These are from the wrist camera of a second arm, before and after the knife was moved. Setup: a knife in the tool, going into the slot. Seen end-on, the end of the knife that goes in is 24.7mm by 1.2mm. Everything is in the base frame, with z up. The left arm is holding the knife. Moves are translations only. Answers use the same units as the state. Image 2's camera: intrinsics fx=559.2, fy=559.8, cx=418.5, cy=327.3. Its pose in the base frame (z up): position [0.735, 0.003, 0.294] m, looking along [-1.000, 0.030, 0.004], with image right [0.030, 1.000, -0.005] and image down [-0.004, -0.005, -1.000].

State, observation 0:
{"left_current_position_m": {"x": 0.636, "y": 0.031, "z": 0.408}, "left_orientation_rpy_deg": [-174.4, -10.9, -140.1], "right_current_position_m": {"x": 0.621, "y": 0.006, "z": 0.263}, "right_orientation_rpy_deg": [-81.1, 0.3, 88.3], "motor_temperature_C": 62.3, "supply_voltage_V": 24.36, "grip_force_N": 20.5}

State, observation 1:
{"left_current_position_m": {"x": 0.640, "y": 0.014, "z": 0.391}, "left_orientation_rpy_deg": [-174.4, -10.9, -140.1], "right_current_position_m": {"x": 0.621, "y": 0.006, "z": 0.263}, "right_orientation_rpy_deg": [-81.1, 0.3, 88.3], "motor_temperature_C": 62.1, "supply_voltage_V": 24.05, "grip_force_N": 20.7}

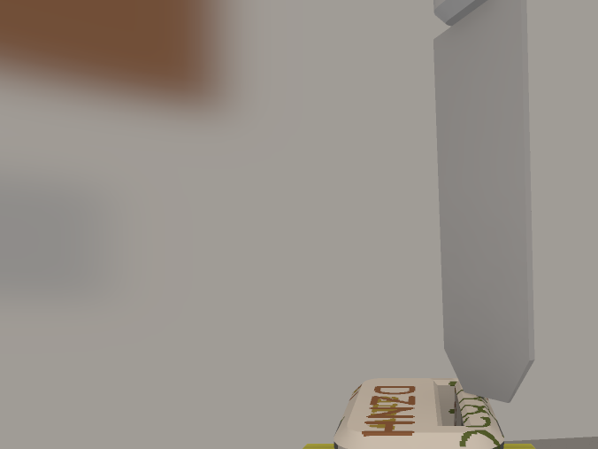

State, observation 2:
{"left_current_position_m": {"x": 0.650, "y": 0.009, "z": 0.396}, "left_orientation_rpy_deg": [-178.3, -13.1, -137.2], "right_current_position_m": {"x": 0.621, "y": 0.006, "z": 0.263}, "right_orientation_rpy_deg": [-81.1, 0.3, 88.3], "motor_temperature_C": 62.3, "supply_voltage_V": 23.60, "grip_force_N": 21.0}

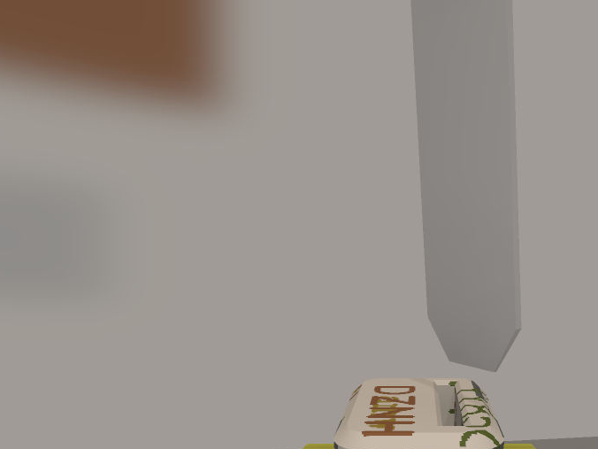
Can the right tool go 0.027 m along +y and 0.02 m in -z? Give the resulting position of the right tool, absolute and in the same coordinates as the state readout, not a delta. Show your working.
Now at {"x": 0.621, "y": 0.006, "z": 0.263}
Move by {"x": 0.000, "y": 0.027, "z": -0.020}
x: 0.621 + 0.000 = 0.621
y: 0.006 + 0.027 = 0.033
z: 0.263 - 0.020 = 0.243
Answer: {"x": 0.621, "y": 0.033, "z": 0.243}
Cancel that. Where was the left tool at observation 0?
{"x": 0.636, "y": 0.031, "z": 0.408}
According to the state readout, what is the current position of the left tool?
{"x": 0.650, "y": 0.009, "z": 0.396}
